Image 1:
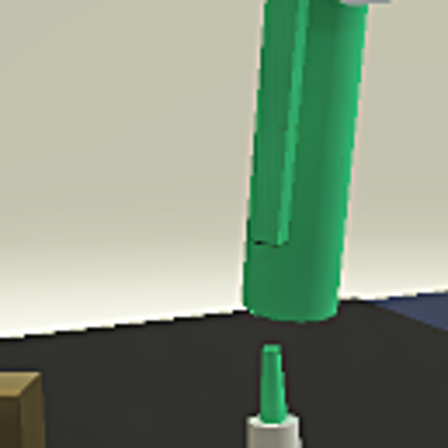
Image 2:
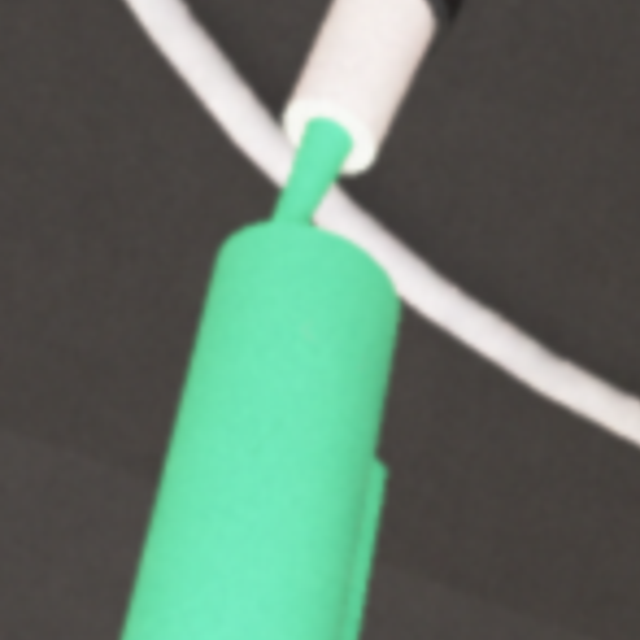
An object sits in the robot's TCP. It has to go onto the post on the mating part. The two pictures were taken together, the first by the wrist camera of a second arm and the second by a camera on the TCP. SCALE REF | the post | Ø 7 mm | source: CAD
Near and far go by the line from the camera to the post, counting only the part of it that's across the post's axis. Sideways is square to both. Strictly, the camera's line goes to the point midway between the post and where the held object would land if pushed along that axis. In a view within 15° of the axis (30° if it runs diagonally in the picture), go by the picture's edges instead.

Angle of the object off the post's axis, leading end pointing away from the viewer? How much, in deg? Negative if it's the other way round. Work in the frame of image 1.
7
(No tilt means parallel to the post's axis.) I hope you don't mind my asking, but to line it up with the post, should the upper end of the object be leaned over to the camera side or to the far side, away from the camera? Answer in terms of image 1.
Far side
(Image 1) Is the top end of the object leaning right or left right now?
Right
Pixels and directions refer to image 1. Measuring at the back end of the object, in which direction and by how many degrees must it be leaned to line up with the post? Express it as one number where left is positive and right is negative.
+6°
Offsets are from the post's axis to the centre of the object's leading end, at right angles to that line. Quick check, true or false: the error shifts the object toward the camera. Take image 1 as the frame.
True
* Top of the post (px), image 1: [271, 348]
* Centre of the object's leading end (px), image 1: [288, 307]
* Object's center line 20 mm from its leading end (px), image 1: [303, 148]
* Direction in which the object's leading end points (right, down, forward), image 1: [-0.10, 0.91, 0.40]
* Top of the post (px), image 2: [288, 227]
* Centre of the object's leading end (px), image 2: [309, 287]
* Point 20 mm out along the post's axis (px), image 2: [189, 444]
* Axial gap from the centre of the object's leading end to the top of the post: 5.6 mm
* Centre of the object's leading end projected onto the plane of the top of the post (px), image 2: [334, 230]
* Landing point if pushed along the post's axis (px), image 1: [290, 352]
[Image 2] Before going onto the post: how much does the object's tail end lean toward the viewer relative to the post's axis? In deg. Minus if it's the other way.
5
